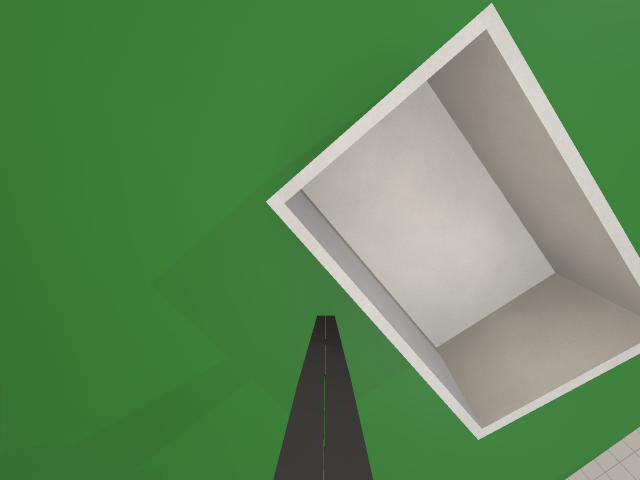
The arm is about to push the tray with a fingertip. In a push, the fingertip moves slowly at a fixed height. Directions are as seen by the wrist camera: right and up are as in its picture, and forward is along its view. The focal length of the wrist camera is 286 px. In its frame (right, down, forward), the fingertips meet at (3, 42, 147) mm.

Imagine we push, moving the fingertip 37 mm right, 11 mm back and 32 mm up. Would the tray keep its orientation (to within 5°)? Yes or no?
Yes
